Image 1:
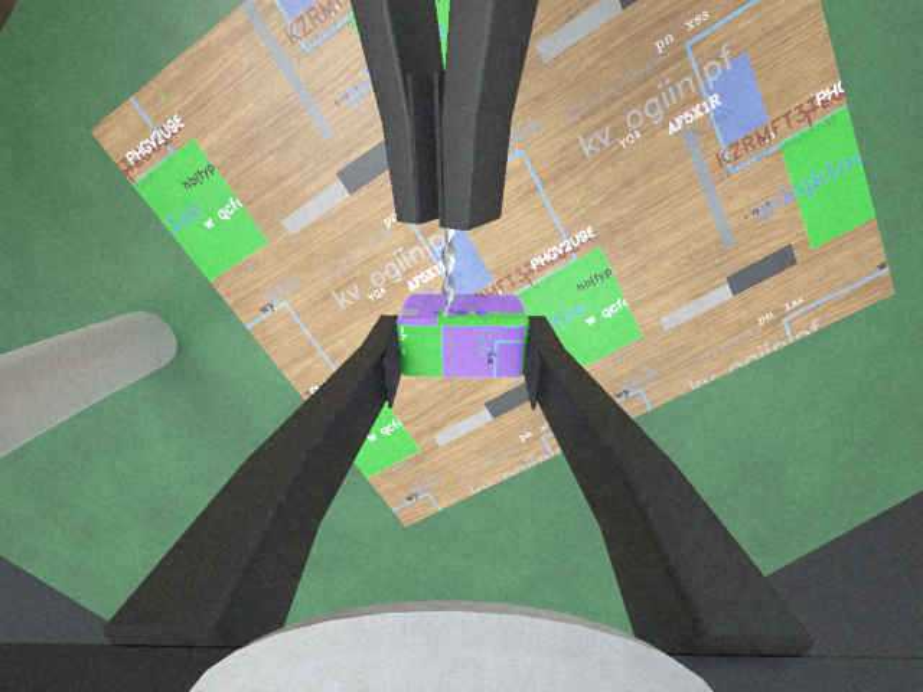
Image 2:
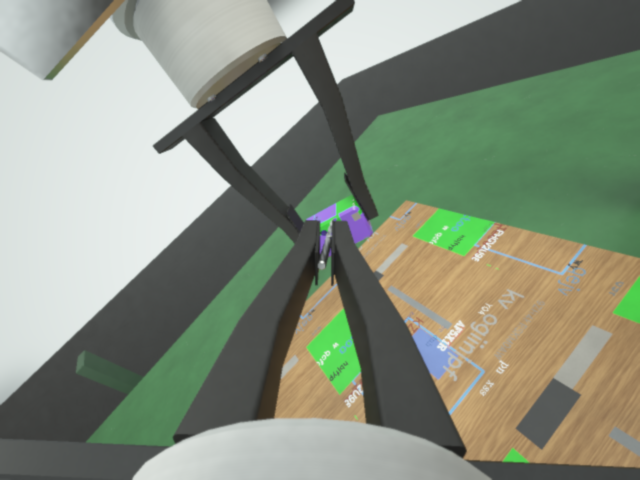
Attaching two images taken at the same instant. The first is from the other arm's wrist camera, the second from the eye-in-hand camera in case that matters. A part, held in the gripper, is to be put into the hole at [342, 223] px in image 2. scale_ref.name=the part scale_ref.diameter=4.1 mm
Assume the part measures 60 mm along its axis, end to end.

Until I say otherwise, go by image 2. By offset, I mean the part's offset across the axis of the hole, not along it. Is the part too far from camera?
No
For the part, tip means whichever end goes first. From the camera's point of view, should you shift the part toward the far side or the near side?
The far side
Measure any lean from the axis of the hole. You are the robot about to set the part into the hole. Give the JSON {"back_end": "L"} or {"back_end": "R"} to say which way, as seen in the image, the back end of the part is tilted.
{"back_end": "L"}
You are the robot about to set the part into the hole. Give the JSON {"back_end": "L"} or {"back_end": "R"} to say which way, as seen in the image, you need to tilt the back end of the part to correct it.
{"back_end": "R"}
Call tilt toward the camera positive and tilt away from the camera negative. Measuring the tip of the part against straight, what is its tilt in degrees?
-7°
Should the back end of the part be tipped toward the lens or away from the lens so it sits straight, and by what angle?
Away from the lens, 7°
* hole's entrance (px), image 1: [440, 312]
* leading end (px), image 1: [448, 314]
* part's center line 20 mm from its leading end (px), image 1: [448, 253]
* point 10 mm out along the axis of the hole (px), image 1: [440, 283]
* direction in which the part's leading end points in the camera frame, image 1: [-0.03, 0.80, 0.60]
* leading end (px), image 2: [334, 220]
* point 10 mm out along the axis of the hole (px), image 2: [342, 231]
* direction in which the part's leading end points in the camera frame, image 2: [0.14, -0.39, 0.91]
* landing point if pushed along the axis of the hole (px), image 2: [334, 219]
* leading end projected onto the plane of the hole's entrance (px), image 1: [448, 319]
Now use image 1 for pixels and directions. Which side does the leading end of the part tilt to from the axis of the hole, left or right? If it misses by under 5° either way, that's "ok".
ok
